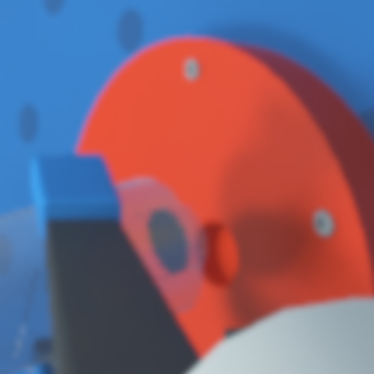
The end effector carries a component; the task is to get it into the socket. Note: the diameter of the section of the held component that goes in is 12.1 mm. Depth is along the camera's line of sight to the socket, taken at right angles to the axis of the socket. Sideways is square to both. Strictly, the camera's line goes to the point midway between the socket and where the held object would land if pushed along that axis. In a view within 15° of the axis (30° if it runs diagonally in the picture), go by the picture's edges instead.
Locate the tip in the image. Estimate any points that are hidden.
(187, 234)
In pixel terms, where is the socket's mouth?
(214, 253)
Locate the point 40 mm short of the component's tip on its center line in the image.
(22, 286)
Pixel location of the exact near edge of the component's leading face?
(205, 234)
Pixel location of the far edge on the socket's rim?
(194, 253)
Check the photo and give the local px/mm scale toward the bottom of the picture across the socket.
5.1
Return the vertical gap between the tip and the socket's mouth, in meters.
0.0172 m
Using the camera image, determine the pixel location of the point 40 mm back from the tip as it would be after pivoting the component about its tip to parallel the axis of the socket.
(24, 230)
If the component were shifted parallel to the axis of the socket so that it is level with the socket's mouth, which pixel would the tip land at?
(249, 235)
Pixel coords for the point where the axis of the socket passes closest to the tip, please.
(153, 252)
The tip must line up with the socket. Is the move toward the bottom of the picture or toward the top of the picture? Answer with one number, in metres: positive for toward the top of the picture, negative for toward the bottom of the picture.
-0.0036
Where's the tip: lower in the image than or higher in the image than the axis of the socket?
Higher
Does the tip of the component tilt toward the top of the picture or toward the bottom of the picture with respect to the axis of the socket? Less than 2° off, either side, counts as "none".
Up
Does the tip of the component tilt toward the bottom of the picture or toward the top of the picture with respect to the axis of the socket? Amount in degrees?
Up, 13.4°
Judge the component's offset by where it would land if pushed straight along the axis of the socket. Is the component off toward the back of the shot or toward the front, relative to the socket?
Toward the front
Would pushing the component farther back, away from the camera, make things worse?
No
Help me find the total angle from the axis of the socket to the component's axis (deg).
14.2°
